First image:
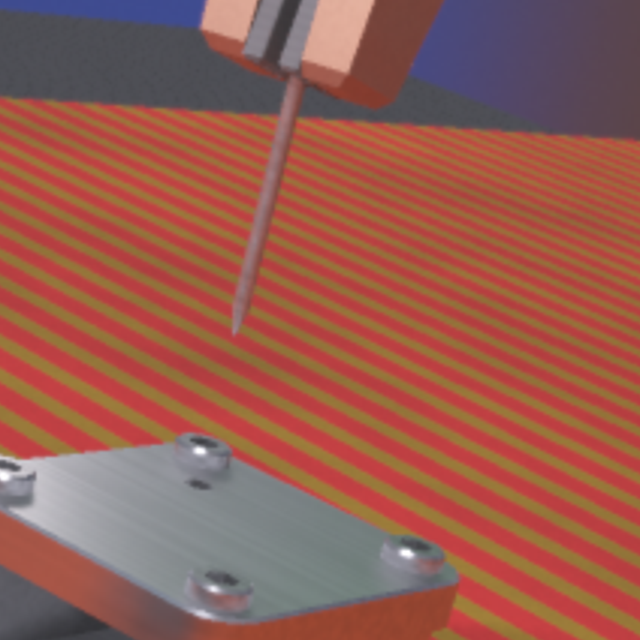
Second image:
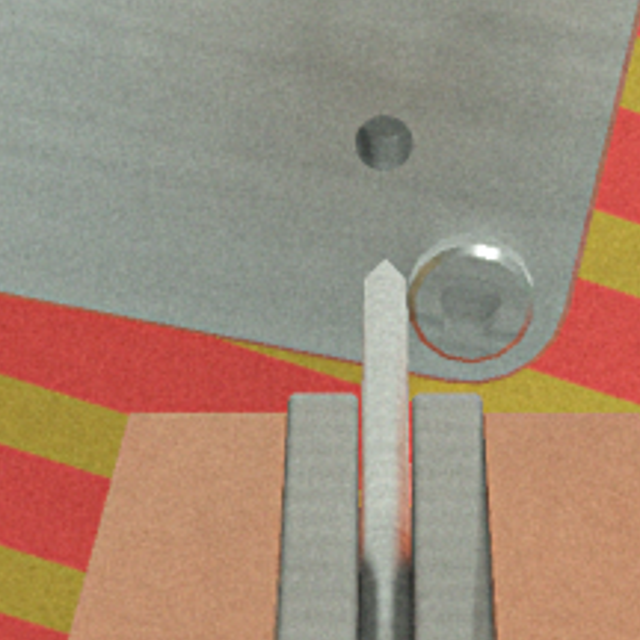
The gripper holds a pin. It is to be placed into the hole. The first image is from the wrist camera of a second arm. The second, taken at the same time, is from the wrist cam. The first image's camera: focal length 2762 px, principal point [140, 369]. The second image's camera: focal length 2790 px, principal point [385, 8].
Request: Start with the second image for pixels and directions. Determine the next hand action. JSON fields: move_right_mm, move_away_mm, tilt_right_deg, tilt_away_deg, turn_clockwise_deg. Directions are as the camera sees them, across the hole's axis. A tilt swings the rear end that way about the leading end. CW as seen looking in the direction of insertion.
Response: {"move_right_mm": -0.1, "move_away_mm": -0.1, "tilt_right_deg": 0, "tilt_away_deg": -1, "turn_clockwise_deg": 0}
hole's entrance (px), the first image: [198, 484]
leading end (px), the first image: [234, 334]
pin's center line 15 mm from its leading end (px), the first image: [266, 203]
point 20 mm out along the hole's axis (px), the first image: [239, 314]
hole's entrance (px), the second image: [384, 143]
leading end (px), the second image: [385, 262]
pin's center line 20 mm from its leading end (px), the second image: [385, 451]
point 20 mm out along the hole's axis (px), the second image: [382, 279]
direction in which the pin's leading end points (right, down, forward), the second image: [0.00, -0.29, 0.96]
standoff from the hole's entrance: 17.6 mm
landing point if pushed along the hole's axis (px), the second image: [386, 145]
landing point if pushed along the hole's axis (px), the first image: [198, 484]
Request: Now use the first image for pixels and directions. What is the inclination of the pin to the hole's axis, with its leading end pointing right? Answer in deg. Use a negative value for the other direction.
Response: 0
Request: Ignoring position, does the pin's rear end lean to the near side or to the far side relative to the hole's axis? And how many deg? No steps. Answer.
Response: 1 degree to the far side
